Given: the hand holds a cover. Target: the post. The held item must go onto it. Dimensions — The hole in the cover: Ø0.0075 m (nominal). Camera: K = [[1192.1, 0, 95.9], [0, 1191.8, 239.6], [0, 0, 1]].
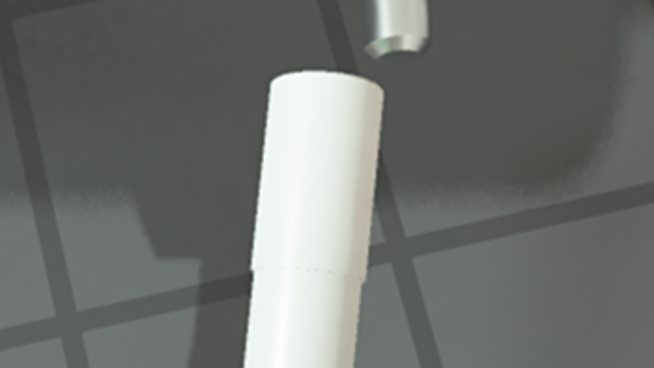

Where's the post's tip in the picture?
[398, 57]
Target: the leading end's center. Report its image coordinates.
[327, 86]
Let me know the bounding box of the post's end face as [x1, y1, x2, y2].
[376, 49, 421, 65]
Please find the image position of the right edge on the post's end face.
[421, 55]
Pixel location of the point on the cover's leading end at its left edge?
[271, 83]
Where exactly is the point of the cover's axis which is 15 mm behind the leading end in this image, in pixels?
[313, 218]
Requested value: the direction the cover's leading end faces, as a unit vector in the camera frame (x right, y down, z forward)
[0.12, -0.99, 0.12]
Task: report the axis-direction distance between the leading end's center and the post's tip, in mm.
1
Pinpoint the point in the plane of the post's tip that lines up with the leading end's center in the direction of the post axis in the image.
[326, 75]
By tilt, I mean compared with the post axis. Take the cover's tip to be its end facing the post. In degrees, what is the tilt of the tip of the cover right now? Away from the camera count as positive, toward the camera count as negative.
-3°
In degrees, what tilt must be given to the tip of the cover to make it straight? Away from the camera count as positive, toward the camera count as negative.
+3°
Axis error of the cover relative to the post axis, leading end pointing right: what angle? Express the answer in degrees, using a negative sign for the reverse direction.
8
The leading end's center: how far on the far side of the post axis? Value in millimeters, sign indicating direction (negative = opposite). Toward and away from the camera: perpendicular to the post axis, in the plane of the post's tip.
4
